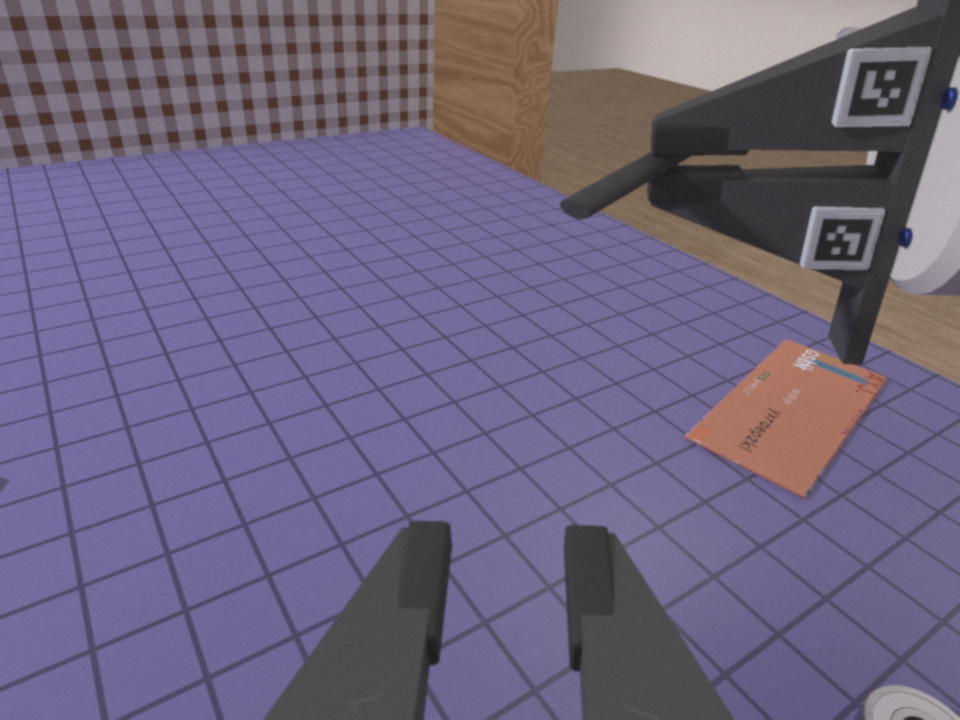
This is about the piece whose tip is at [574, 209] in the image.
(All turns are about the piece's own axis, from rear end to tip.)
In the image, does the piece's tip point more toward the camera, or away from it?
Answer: Toward
